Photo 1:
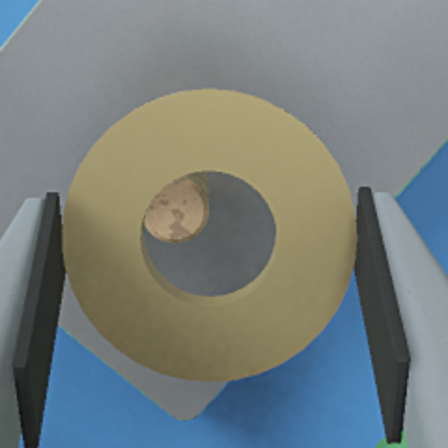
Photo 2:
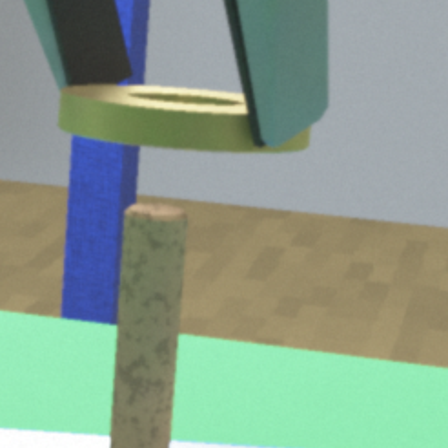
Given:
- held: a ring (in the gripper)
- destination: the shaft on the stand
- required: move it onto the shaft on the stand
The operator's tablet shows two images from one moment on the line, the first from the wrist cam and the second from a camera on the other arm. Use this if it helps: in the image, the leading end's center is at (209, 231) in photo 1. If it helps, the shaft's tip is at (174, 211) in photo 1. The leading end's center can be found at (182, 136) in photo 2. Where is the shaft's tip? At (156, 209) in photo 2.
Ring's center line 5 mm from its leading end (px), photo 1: (208, 237)
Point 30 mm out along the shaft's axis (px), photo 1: (170, 254)
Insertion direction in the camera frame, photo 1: [0.00, -0.21, 0.98]
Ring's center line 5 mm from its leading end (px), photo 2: (185, 107)
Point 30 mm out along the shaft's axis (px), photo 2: (169, 36)
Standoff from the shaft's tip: 14 mm
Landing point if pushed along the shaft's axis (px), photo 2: (176, 215)
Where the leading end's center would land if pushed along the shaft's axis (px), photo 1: (208, 213)

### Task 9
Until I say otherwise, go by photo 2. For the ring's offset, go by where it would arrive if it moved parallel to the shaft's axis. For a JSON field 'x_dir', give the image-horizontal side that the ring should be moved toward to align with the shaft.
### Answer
left

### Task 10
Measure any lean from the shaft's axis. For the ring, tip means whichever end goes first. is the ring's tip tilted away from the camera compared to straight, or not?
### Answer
no

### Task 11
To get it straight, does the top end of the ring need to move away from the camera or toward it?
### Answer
Toward

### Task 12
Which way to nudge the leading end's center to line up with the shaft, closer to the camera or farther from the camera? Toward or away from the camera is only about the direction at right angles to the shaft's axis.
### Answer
Farther

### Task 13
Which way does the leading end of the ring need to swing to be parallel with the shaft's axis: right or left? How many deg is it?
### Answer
1° right

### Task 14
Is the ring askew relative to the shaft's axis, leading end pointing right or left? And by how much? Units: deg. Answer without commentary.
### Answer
1° left
